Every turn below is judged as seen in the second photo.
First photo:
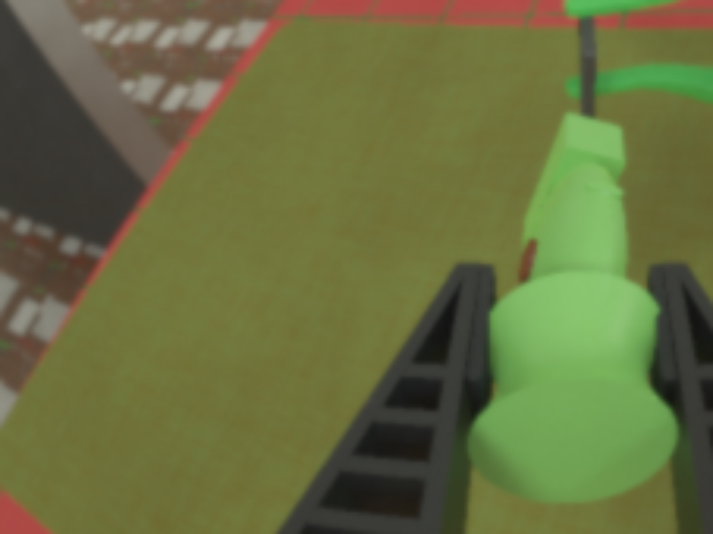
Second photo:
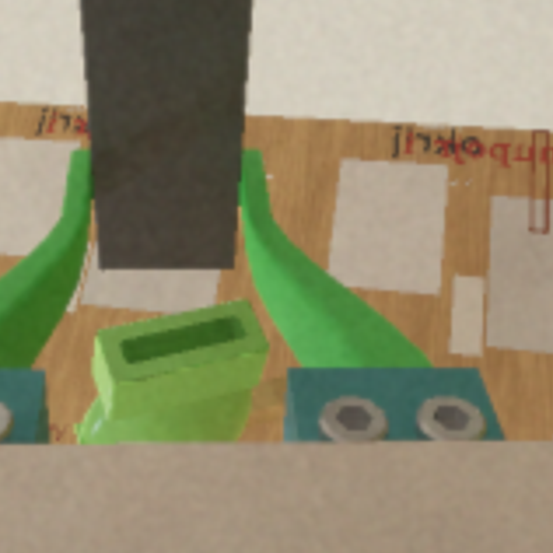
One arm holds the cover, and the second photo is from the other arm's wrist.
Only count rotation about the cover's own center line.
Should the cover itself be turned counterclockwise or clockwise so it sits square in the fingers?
Clockwise
